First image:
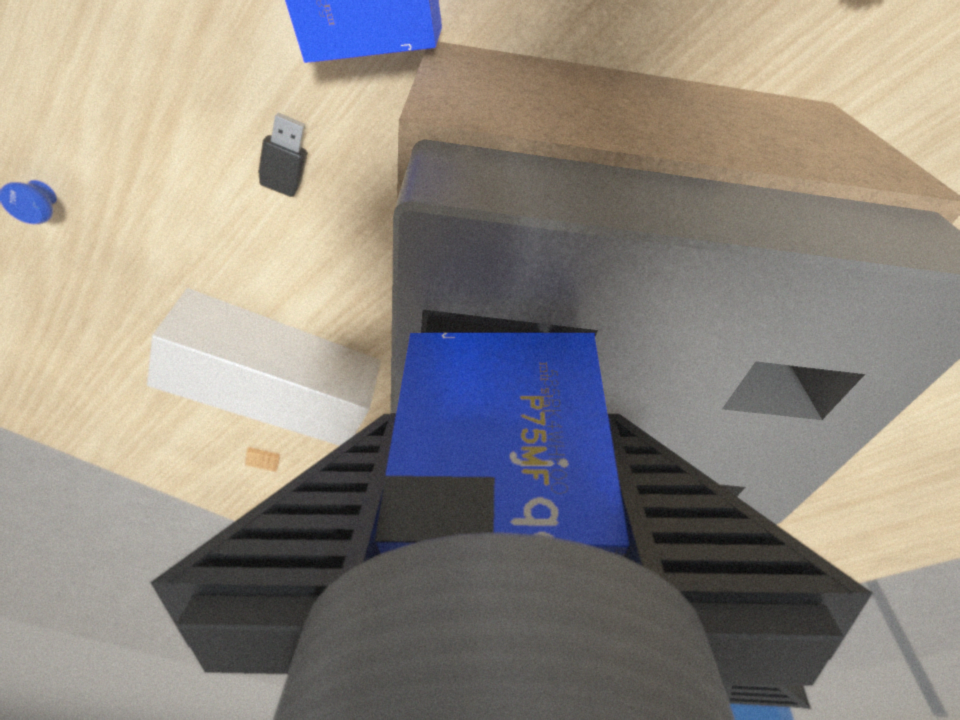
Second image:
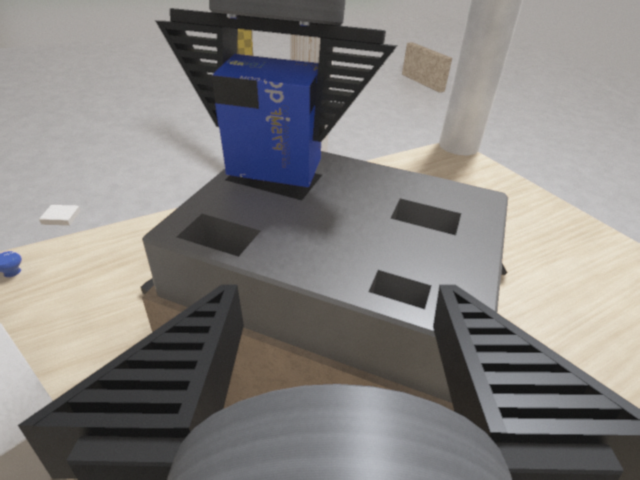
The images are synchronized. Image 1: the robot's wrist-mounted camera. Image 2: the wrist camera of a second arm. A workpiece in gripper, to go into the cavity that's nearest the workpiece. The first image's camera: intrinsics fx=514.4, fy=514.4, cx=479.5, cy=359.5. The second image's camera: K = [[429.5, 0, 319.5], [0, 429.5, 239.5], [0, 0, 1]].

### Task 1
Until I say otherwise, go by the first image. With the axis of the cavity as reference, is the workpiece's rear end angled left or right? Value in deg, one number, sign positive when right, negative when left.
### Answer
0

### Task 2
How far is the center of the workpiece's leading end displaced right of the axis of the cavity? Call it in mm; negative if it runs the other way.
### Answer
0

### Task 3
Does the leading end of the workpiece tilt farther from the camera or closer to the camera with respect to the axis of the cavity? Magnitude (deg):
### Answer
4° closer

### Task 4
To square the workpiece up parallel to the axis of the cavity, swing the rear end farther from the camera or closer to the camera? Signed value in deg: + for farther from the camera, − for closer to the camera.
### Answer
-4

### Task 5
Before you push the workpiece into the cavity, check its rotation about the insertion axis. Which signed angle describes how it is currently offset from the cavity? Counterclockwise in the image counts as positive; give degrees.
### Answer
+9°

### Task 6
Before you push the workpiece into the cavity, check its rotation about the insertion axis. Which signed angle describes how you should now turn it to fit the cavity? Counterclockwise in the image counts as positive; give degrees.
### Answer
-9°

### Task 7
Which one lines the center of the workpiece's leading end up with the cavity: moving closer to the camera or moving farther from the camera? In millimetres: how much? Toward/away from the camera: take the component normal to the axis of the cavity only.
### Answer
2 mm farther

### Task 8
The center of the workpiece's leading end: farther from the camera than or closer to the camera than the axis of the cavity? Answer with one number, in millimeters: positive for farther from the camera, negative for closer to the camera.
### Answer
-2
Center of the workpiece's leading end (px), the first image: x=501, y=370
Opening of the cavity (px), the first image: x=502, y=359
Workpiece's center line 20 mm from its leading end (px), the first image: x=501, y=430
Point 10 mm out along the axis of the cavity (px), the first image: x=502, y=385
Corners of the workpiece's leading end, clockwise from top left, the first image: x=410, y=332, x=594, y=332, x=580, y=403, x=423, y=402
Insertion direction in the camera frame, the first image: [0.03, -0.70, 0.72]
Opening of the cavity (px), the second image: x=274, y=177
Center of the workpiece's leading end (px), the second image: x=274, y=166
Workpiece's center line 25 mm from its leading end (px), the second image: x=272, y=126
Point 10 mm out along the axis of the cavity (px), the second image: x=274, y=161
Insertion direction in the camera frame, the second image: [-0.05, 0.78, 0.62]
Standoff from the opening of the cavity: 6 mm
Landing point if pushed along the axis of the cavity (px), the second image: x=275, y=175
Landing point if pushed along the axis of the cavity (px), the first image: x=501, y=355
